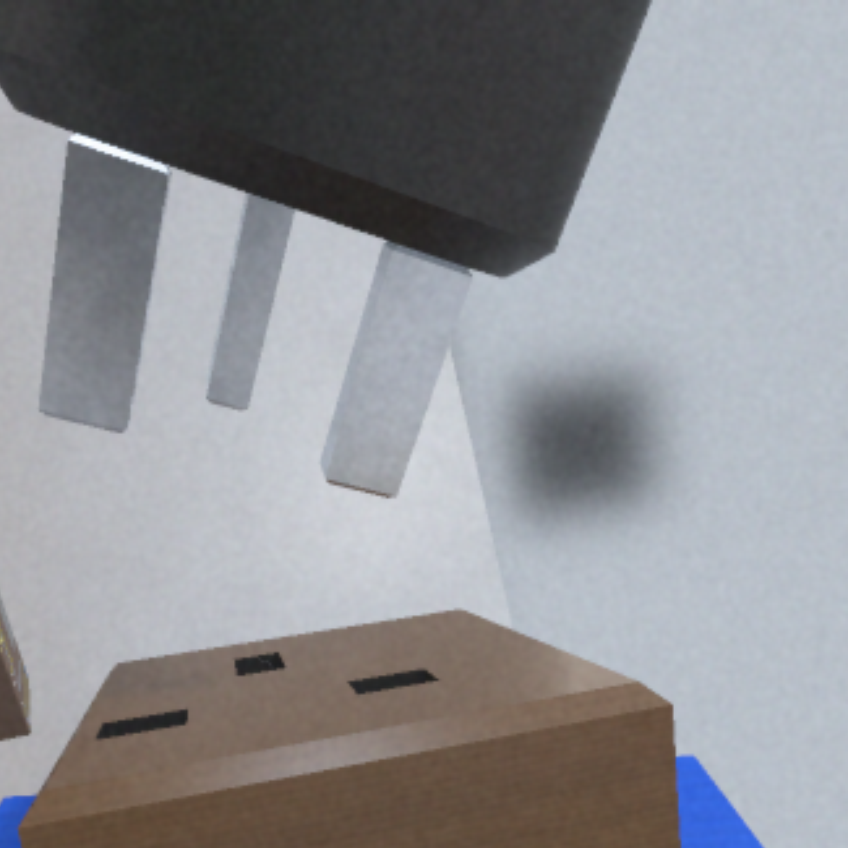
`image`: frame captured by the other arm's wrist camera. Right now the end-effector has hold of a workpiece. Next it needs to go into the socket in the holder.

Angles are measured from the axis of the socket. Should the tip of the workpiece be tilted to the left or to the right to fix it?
The tip should be tilted to the right.

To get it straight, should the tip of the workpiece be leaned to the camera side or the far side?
Lean it 23° to the camera side.

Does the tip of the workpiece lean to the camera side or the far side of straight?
It leans to the far side, by 23°.

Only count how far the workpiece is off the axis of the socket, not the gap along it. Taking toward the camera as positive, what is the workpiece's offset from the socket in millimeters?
2 mm

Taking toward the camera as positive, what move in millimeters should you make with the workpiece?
-2 mm
